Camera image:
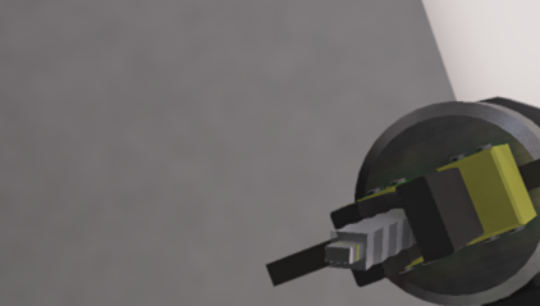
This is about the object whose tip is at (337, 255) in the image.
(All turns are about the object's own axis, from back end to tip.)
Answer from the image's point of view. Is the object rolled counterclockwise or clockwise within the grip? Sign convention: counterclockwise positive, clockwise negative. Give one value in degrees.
-24.9
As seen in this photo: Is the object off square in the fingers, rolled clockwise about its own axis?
yes
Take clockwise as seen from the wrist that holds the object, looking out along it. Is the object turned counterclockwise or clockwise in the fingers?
counterclockwise
